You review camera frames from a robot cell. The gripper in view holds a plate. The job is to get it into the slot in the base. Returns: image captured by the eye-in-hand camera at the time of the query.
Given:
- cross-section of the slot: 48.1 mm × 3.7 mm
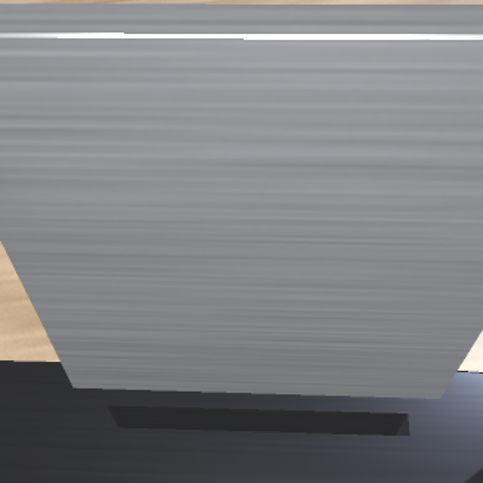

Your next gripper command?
Swing the plate's back end 2 degrees closer to the camera, pivoting on its leading end. Shift the plate 2 mm farther from the camera. Then push it straight in.
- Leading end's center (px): (254, 382)
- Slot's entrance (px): (255, 420)
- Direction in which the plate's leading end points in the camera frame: [0.04, 0.49, 0.87]
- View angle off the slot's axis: 18 degrees
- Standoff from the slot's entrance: 23 mm
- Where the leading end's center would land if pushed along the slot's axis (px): (254, 433)
